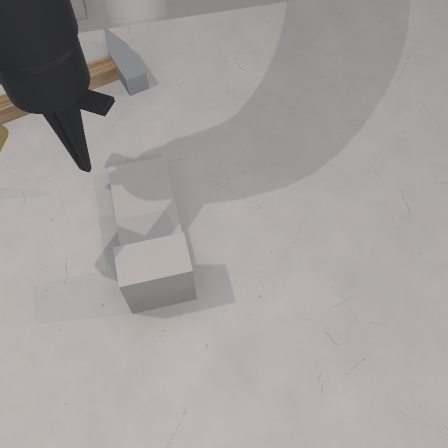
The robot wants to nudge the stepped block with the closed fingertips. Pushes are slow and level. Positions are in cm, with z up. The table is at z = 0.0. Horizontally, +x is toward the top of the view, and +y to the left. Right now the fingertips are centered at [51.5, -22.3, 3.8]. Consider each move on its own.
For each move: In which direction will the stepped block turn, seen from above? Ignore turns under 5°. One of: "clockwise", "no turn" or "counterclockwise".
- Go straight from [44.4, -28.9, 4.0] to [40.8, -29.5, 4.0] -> no turn
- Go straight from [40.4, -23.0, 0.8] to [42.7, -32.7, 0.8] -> counterclockwise
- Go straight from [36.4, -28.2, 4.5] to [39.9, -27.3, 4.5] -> clockwise
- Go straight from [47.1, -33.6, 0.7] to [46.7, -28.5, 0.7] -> counterclockwise
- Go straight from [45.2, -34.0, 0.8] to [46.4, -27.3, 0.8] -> counterclockwise
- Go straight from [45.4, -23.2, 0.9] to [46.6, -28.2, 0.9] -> clockwise
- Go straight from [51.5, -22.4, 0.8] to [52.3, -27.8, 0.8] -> clockwise
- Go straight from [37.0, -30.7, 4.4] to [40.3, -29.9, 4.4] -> no turn
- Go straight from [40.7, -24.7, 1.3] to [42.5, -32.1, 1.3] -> counterclockwise
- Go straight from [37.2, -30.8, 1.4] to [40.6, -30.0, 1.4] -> no turn
